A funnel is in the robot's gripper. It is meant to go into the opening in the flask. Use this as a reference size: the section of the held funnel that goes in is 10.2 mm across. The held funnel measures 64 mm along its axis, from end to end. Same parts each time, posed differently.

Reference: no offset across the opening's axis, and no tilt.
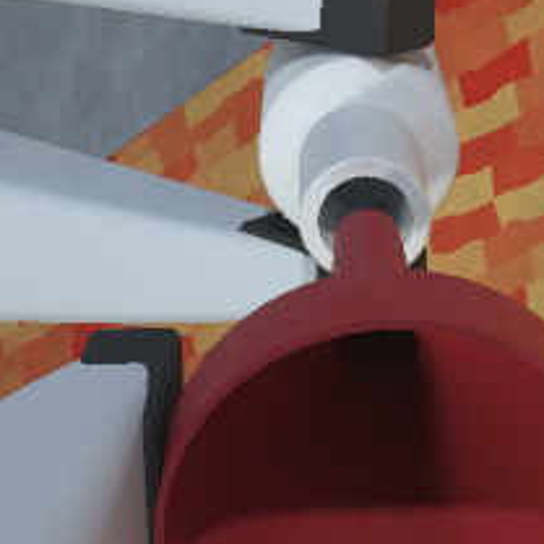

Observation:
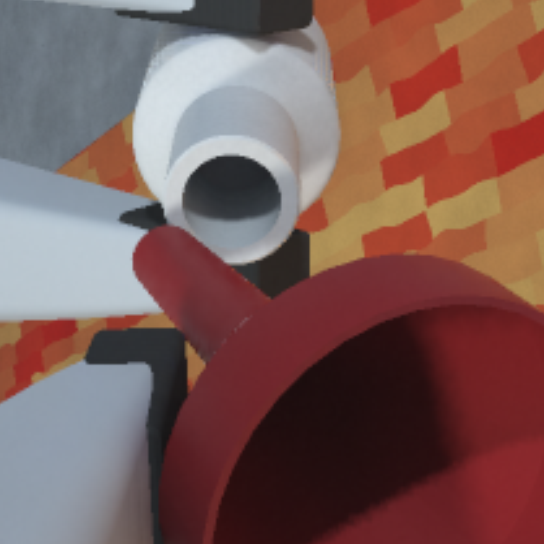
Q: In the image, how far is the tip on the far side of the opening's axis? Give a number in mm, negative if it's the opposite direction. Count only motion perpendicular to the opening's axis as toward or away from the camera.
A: 6.8

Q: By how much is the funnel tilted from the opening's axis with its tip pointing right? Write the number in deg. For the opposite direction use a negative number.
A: -23

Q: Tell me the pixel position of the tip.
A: (164, 257)

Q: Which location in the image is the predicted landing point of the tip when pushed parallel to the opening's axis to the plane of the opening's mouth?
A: (166, 247)

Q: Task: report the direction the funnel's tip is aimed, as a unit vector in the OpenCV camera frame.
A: [-0.43, -0.30, 0.85]

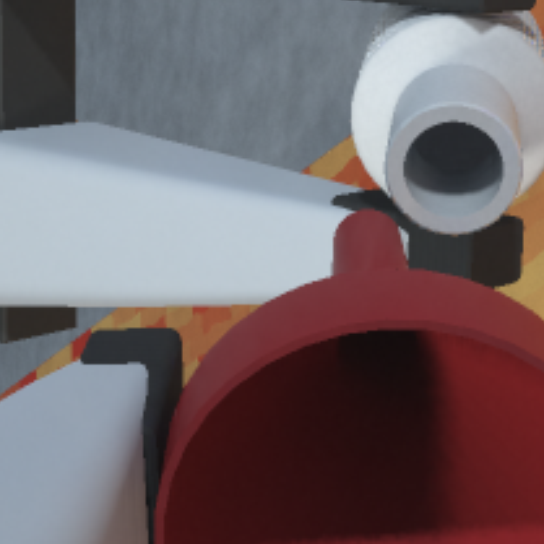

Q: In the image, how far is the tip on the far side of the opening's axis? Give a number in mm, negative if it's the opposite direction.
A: 9.7

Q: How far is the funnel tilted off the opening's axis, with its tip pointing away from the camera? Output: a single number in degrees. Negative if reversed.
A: -4

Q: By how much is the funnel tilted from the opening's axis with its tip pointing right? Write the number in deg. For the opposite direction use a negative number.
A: -6

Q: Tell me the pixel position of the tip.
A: (367, 240)

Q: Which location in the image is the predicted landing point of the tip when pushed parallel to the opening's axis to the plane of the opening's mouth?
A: (368, 237)

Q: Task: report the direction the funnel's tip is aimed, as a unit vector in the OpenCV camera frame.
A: [-0.01, -0.35, 0.94]

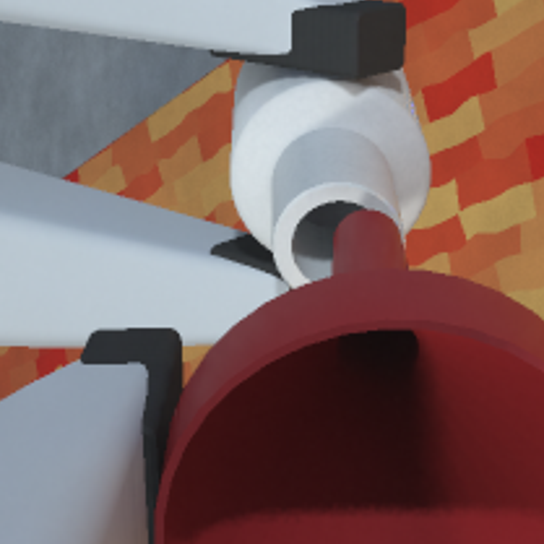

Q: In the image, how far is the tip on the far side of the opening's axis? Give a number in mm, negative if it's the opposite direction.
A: -2.3

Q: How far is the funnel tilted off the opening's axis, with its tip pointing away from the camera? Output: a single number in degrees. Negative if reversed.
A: 0

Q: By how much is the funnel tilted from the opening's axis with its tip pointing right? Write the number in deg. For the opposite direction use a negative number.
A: 2

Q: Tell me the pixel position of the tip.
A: (367, 240)

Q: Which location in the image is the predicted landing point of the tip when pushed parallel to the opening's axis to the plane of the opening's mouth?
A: (364, 224)

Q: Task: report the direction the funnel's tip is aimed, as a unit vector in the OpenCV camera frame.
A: [-0.01, -0.35, 0.94]
